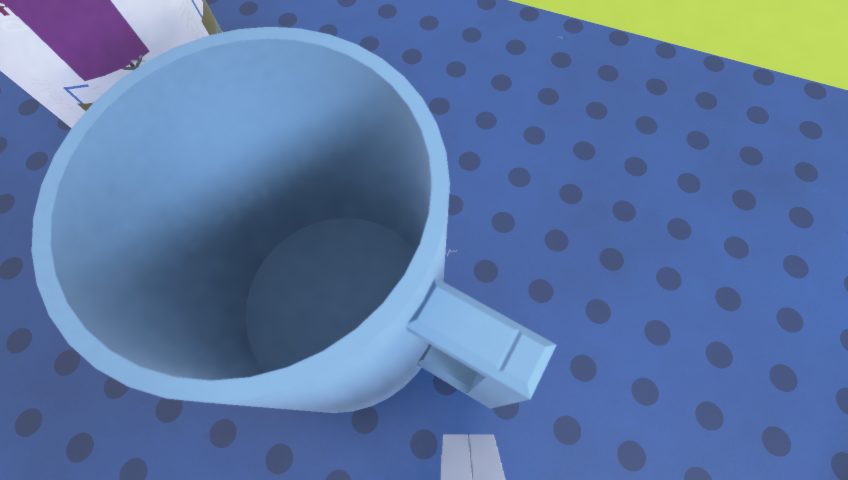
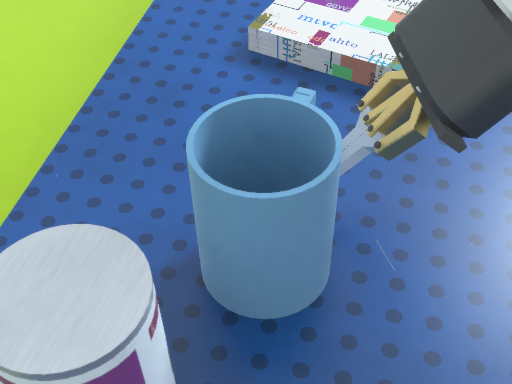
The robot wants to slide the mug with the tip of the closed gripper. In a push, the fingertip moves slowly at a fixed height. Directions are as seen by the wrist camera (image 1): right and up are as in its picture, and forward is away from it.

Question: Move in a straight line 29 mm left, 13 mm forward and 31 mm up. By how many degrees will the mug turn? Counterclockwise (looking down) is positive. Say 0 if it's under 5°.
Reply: 0

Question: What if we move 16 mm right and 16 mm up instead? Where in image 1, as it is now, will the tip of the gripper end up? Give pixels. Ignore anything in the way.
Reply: [522, 391]

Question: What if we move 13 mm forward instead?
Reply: [464, 428]

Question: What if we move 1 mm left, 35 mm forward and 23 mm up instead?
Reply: [456, 342]

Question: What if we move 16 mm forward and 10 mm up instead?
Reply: [463, 394]
